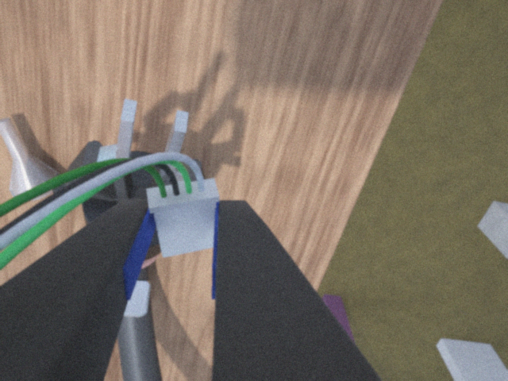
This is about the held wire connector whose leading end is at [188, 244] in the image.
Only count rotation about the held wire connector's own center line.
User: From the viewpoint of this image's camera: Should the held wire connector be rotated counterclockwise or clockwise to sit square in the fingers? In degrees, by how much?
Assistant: 13° clockwise
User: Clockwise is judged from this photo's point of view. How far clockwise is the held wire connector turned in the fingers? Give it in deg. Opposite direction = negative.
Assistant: -13
